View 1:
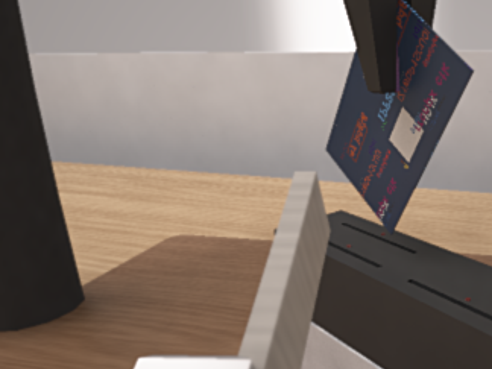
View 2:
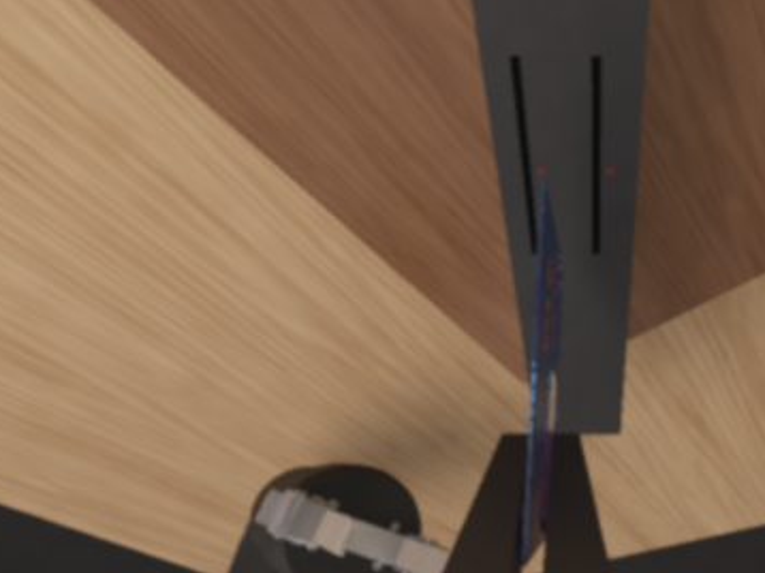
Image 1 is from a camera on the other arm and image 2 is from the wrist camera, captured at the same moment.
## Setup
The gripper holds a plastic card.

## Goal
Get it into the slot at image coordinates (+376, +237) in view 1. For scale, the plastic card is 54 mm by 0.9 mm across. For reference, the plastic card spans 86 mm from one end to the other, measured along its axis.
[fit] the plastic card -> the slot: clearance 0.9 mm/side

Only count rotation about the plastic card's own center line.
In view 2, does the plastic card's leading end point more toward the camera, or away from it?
Away
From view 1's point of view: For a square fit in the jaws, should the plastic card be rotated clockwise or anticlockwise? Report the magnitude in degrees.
Clockwise, 0.9°
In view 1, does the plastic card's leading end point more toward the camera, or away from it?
Away
